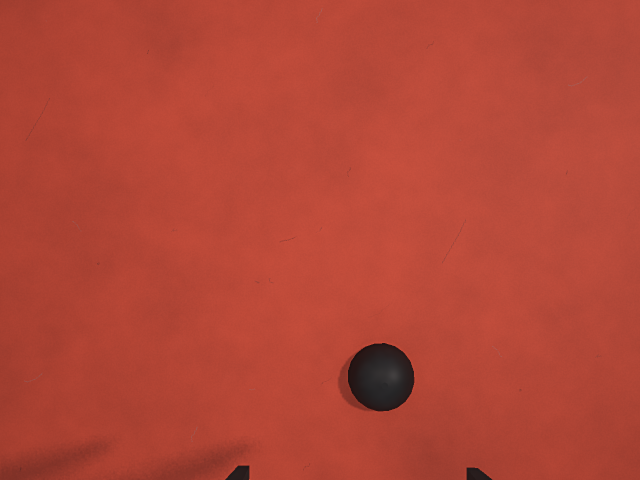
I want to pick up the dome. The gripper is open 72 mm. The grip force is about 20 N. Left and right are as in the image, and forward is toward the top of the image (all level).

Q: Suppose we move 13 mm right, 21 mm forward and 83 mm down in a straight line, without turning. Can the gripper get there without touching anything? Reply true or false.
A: true
